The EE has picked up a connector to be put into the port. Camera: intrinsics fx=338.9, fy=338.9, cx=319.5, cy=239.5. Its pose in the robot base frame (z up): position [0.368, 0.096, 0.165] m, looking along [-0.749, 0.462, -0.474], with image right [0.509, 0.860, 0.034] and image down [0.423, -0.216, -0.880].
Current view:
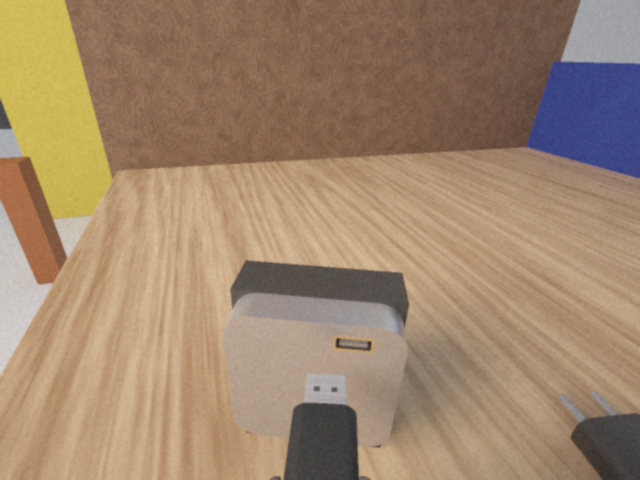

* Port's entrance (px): (353, 344)
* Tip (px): (326, 378)
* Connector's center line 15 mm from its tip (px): (324, 423)
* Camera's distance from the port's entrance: 12.2 cm
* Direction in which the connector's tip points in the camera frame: [0.06, -0.49, 0.87]
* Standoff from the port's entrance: 12.0 mm
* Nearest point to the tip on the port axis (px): (353, 373)
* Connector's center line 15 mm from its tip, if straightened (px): (322, 422)

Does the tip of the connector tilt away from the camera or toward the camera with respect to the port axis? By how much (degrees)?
1 degree toward

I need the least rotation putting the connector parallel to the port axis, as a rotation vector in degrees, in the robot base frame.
[-1, -1, -2]

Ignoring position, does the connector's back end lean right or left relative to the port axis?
Right

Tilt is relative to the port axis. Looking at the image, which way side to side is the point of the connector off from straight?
Left

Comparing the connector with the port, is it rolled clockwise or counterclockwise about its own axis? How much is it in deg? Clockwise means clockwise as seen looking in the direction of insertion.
2 degrees counterclockwise

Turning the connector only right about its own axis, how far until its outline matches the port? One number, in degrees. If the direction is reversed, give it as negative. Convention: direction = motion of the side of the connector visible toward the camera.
2

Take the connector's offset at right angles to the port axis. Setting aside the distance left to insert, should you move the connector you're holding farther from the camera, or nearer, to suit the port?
Nearer

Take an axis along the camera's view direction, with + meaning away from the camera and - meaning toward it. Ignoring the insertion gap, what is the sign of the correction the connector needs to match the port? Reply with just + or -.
-
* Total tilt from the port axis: 2 degrees
